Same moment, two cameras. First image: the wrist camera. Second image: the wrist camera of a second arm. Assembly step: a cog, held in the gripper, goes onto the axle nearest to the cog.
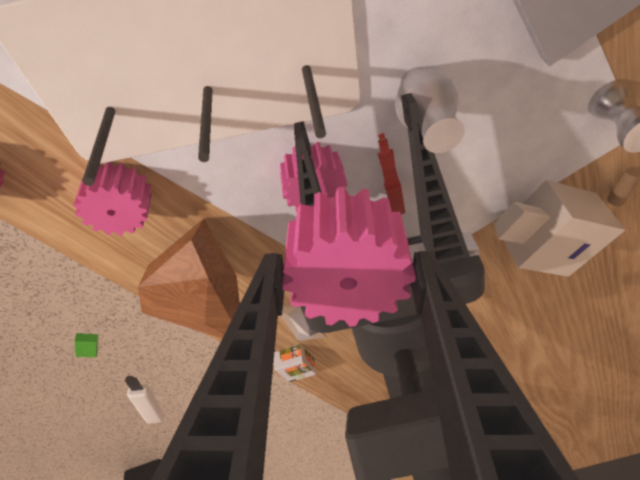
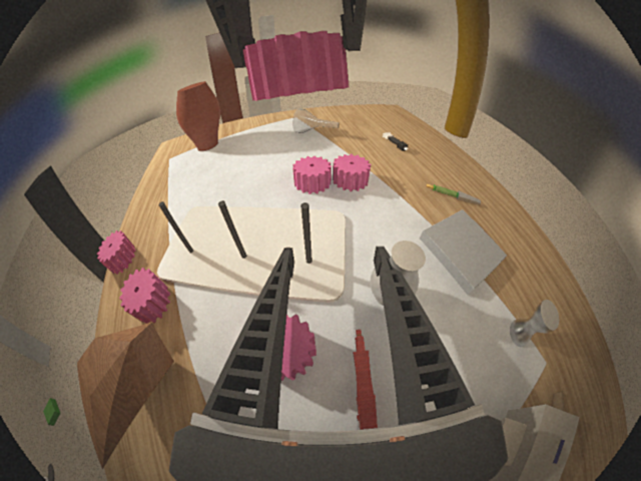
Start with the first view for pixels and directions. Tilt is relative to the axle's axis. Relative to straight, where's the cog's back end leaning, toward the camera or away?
It's leaning toward the camera.
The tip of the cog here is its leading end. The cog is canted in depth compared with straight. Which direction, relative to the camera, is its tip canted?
Away from the camera
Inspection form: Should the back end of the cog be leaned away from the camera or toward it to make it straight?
The back end should be leaned 10° away from the camera.
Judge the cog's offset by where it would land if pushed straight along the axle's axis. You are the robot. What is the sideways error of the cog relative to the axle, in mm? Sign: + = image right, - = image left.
+0.8 mm
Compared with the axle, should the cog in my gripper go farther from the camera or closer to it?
It should go farther from the camera.
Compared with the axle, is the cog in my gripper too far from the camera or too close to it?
It's too close to the camera.
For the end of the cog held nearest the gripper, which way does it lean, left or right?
left
